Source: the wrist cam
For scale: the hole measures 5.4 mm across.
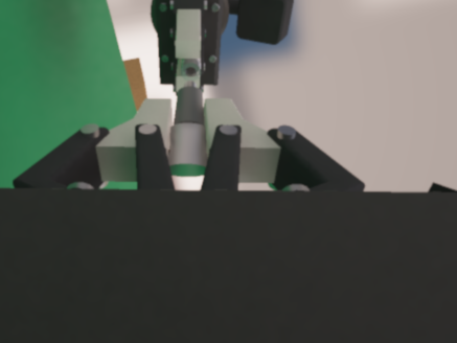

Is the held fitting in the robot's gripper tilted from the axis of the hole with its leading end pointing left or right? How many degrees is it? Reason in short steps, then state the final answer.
Leading end at (190,85)
30 mm back along its center line: (188,131)
If it were straight, that would be at (189,129)
The difference has a component of 1.1 px left
At about 3.25 px/mm, that's 1.1 / 3.25 = 0.3 mm
Its rear end leans asin(0.3 / 30) = 1° that way, so its leading end points right
Answer: 1° right

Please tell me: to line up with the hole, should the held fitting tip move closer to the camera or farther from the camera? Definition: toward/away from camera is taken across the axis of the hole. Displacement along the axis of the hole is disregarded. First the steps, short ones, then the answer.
Leading end at (190,85), hole at (190,72)
Gap along the axis ≈ 24.5 mm
Pushed straight in, it lands at (190,61)
Its miss has a component of 10.7 px closer to the camera
Scale that way ≈ 1.96 px/mm
Offset = 10.7 / 1.96 = 5.5 mm
Answer: farther

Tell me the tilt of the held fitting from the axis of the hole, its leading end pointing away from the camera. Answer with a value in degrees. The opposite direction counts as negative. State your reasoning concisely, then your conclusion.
If it were straight, the held fitting would be seen about 27° from end-on
It's seen about 29° from end-on
Its rear end leans 29 - 27 = 2° farther from the camera, so its leading end points closer to the camera
Answer: -2

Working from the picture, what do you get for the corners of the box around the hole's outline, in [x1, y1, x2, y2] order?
[185, 67, 196, 77]

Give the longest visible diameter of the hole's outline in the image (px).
11

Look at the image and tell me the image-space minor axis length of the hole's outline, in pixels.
10

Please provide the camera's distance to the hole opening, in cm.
13.9 cm
